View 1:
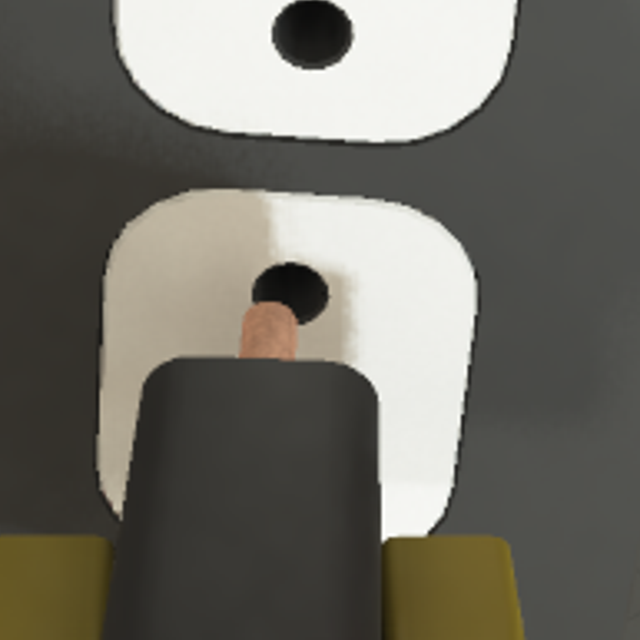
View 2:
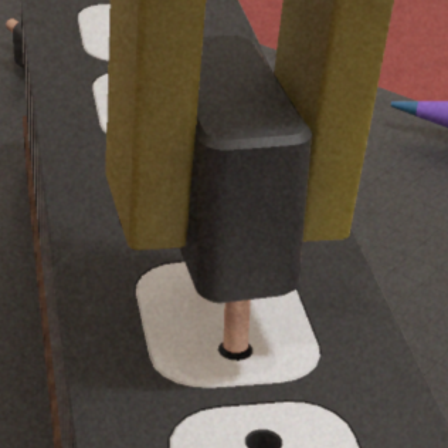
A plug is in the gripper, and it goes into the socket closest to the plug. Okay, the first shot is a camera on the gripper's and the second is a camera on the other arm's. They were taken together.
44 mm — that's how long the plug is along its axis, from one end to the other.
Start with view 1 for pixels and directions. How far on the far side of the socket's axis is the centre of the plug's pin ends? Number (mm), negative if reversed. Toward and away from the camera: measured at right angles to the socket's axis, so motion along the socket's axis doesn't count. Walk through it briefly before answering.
View 1: leading end at [269, 414], socket at [282, 388]
View 2: leading end at [222, 314], socket at [225, 317]
Let g be the gap along the axis, d the offset away from view 1's camera, and s the offset to the right in view 1
s ≈ -1.0 mm
In view 1 it looks 2.1 mm out along the axis: 0.63 g + 0.78 d = 2.1
In view 2 it looks 0.5 mm out along the axis: 0.81 g - 0.57 d + 0.16 s = 0.5
Solving: g = 1.7 mm, d = 1.3 mm
Answer: 1.3
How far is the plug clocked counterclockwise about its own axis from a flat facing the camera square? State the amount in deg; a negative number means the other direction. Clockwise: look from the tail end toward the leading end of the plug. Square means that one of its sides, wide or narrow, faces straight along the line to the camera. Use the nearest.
3
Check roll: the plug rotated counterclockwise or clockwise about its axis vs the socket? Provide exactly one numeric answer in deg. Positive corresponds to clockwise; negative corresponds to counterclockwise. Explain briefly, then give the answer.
Across its leading end, its midline runs from [244, 413] to [294, 415]
Matched to the socket, that would run from [244, 412] to [294, 417]
So it's rolled about 3° counterclockwise
Answer: -3
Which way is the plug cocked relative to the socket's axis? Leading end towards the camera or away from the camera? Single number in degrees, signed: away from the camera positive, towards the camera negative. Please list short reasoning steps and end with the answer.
If it were straight, the plug would be seen about 40° from end-on
It's seen about 40° from end-on
Its tail end leans 40 - 40 = 0°
Answer: 0
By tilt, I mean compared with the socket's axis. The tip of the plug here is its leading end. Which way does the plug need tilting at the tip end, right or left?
Left
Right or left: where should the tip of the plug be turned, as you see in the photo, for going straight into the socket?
left
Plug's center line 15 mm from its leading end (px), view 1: [260, 546]
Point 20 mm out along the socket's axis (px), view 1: [278, 566]
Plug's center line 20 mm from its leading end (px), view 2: [225, 219]
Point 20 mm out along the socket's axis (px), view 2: [232, 223]
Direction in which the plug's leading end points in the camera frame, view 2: [-0.08, 0.77, 0.63]
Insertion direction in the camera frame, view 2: [-0.10, 0.77, 0.63]
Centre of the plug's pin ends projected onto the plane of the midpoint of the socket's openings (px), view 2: [222, 322]
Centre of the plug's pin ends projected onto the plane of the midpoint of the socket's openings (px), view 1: [269, 401]
